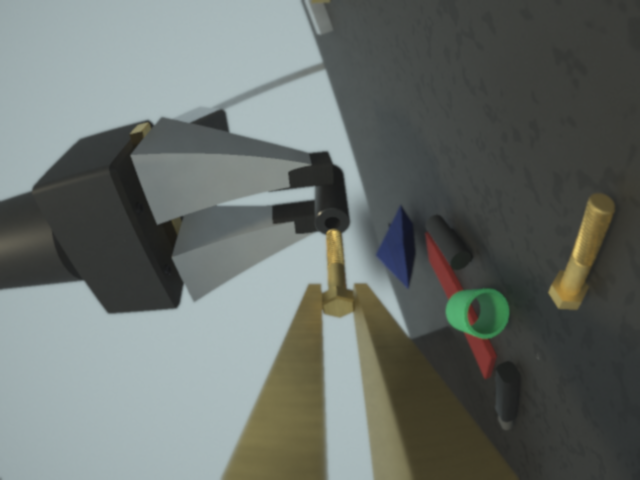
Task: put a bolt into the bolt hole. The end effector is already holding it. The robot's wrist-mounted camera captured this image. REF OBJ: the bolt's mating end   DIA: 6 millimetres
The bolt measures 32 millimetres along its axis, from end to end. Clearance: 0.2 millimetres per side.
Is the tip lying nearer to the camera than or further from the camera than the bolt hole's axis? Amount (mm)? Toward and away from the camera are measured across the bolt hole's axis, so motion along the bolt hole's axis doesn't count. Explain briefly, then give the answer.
Tip at (334, 235), bolt hole at (332, 223)
Gap along the axis ≈ 11.6 mm
Pushed straight in, it lands at (332, 215)
Its miss has a component of 7.8 px nearer to the camera
Scale that way ≈ 2.03 px/mm
Offset = 7.8 / 2.03 = 3.8 mm
=> nearer, 3.8 mm
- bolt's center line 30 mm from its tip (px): (338, 302)
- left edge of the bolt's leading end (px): (326, 235)
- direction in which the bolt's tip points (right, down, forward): [-0.01, -0.66, 0.75]
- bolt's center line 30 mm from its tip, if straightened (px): (338, 302)
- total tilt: 0°
